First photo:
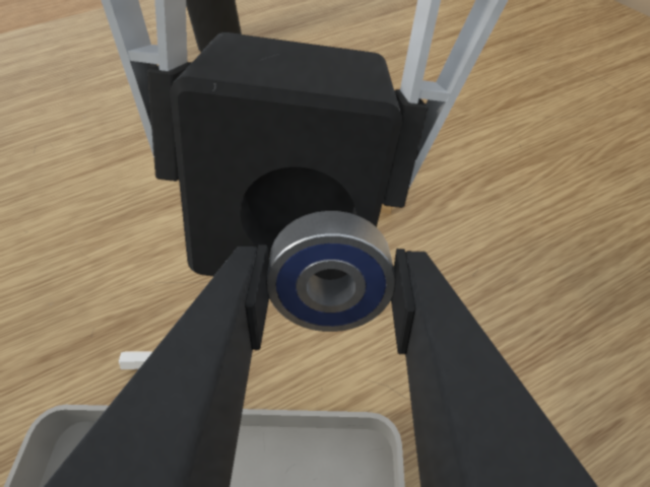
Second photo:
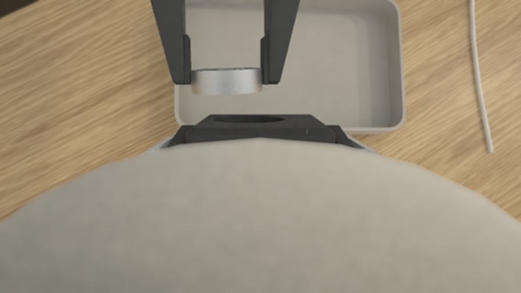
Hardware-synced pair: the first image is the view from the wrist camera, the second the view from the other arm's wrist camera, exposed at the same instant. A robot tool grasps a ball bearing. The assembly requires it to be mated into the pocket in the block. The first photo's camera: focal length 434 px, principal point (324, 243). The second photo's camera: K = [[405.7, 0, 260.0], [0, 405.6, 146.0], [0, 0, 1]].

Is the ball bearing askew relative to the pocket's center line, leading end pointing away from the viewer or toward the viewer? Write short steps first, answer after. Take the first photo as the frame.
Leading end at (330, 262)
10 mm back along its center line: (331, 288)
If it were straight, that would be at (329, 290)
The difference has a component of 1.5 px toward the viewer
At about 3.06 px/mm, that's 1.5 / 3.06 = 0.5 mm
Its rear end leans asin(0.5 / 10) = 3° that way, so its leading end points away from the viewer
So: Away
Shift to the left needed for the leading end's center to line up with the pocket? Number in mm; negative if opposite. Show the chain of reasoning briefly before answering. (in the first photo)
Leading end at (330, 262), pocket at (298, 218)
Gap along the axis ≈ 11.5 mm
Pushed straight in, it lands at (331, 235)
Its miss has a component of 34.1 px to the right
Scale that way ≈ 3.69 px/mm
Offset = 34.1 / 3.69 = 9.2 mm
So: 9.2
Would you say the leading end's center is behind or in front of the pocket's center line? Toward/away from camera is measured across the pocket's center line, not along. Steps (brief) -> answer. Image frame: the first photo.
The first photo: leading end at (330, 262), pocket at (298, 218)
The second photo: leading end at (227, 91), pocket at (248, 119)
Let g be the gap along the axis, d the offset away from the first photo's camera, and s the offset to the right in the first photo
s ≈ 9.3 mm
In the first photo it looks 9.9 mm out along the axis: 0.58 g + 0.81 d - 0.06 s = 9.9
In the second photo it looks 11.9 mm out along the axis: 1.0 g + 0.1 d = 11.9
Solving: g = 11.4 mm, d = 4.7 mm
So: Behind
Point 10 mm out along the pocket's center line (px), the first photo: (295, 241)
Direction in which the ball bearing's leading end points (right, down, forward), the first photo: [-0.01, -0.58, 0.81]
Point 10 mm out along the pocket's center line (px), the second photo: (248, 95)
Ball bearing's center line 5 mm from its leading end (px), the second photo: (226, 80)
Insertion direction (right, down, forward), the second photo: [0.00, 0.99, 0.17]
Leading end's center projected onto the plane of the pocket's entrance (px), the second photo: (227, 118)
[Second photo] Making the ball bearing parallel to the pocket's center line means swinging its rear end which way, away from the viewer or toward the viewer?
Away
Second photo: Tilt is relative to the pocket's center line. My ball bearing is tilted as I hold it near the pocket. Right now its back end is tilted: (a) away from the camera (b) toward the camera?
b
